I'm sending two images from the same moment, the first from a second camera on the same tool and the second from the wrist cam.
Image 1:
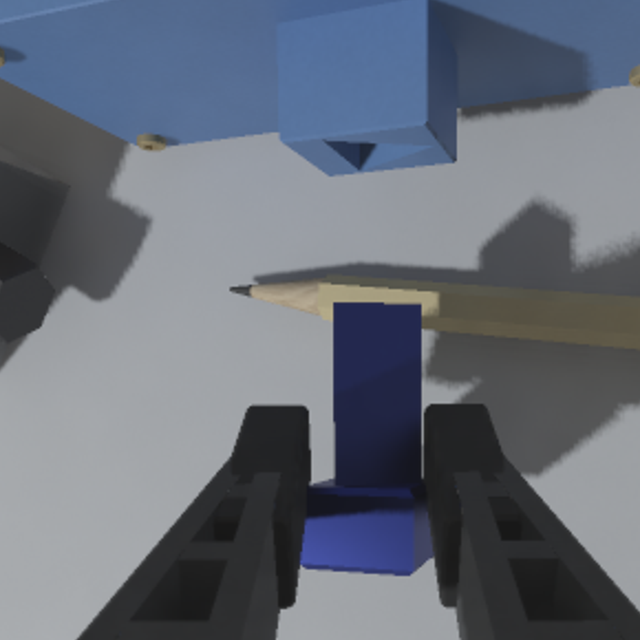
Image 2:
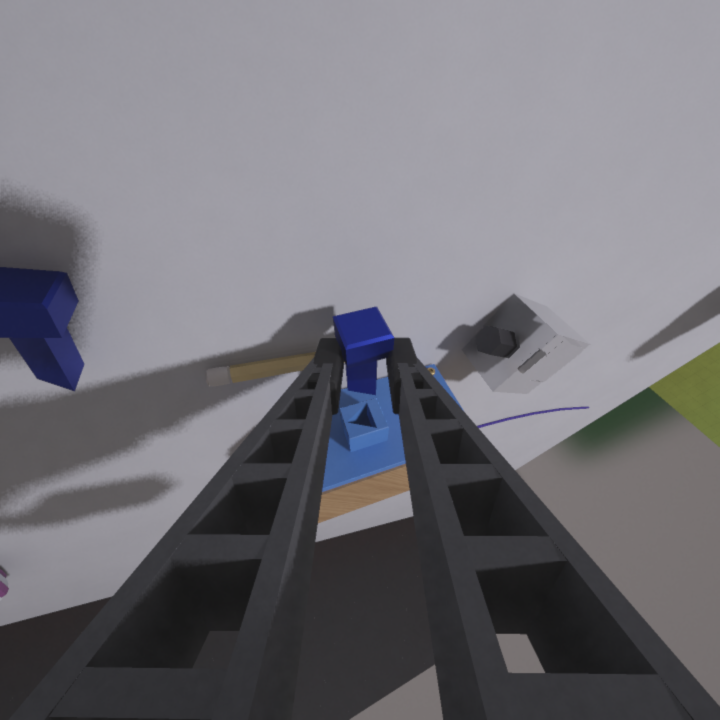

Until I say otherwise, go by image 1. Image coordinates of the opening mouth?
(372, 153)

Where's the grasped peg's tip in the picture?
(372, 305)

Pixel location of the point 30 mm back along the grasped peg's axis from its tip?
(373, 508)

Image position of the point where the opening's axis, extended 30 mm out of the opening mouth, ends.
(373, 370)

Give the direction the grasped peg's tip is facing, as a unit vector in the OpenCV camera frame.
[-0.01, -1.00, -0.08]

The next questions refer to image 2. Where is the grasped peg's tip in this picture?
(363, 386)

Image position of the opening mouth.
(363, 417)

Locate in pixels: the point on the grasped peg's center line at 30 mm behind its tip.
(362, 340)

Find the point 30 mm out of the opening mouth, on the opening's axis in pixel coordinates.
(362, 382)

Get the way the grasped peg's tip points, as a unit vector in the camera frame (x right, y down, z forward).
[0.02, 0.64, 0.77]

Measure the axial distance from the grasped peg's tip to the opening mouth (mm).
20.4 mm

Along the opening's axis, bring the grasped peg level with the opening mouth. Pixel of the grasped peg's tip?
(363, 409)

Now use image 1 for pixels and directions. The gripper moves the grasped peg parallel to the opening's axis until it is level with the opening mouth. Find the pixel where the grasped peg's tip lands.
(371, 163)

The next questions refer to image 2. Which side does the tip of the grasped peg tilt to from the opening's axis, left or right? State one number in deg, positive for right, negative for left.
0

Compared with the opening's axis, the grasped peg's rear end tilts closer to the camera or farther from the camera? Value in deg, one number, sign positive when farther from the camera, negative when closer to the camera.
0

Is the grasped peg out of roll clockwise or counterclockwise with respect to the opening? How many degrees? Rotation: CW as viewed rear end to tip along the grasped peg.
0 degrees

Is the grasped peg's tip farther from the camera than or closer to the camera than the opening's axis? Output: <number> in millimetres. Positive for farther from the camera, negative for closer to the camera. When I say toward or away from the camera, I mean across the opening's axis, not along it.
4.5

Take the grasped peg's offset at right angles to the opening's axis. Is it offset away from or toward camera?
Away

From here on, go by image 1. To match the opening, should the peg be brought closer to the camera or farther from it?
Closer

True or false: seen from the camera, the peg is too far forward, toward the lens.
False
